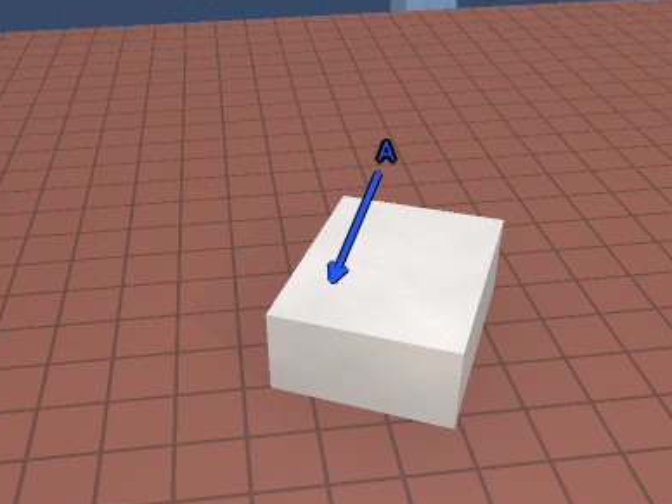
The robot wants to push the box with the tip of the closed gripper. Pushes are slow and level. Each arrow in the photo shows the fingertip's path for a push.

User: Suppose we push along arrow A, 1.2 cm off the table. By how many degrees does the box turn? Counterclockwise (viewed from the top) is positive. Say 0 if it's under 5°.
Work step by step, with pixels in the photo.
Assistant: The push goes from [378, 174] to [332, 279].
In the photo, it goes mostly down.
The center of mass is at [392, 299].
The push's line passes left of the center of mass.
Pushing down, left of the center of mass, turns it counterclockwise.
Answer: 22
